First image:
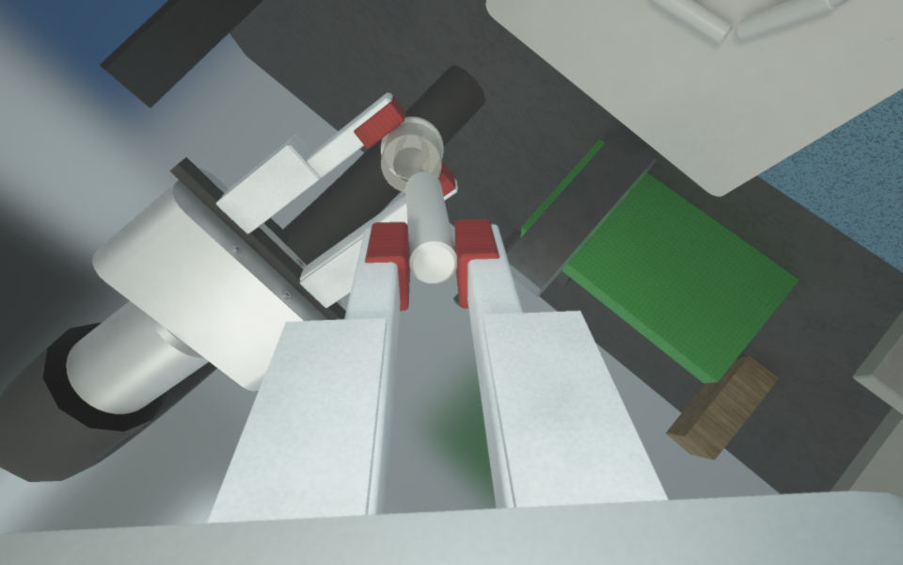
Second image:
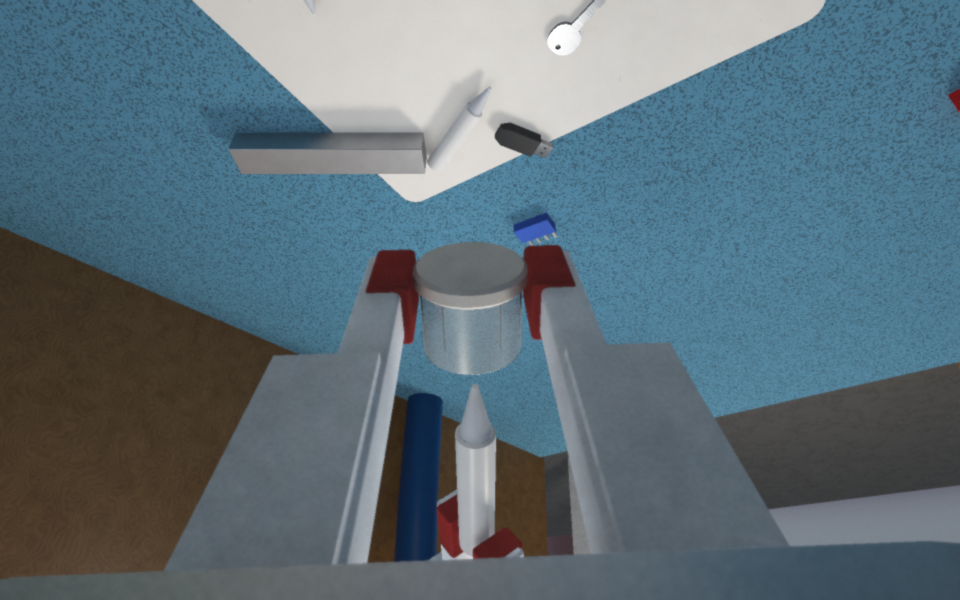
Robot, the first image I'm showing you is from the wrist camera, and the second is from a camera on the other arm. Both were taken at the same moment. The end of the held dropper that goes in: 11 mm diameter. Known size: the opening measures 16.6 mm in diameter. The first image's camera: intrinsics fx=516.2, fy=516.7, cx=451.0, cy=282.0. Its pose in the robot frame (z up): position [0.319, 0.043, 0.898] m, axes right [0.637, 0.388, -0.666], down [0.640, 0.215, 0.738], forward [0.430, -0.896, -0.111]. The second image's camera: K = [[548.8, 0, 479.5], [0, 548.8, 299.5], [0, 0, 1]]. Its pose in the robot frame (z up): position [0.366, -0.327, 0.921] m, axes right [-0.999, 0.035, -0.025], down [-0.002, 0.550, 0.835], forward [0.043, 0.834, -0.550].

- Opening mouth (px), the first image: (411, 165)
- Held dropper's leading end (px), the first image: (421, 171)
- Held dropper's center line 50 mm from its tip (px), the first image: (427, 219)
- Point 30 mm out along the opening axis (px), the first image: (410, 189)
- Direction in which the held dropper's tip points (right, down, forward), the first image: [-0.09, -0.51, 0.86]
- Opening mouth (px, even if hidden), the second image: (472, 346)
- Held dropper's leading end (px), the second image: (475, 386)
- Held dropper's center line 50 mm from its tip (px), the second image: (476, 489)
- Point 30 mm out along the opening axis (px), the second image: (475, 424)
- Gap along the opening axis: 20 mm
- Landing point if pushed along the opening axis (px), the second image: (473, 334)
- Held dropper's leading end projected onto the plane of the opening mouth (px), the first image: (421, 156)

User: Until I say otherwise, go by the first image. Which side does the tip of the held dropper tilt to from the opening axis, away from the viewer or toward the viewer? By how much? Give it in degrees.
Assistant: Away, 1 deg

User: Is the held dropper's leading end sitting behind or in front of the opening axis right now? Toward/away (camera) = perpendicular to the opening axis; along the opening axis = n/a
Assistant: In front

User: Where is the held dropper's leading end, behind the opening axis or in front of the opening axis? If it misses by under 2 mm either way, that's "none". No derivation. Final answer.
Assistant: In front

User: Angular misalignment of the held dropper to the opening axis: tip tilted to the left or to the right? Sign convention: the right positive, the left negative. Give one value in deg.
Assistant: -3
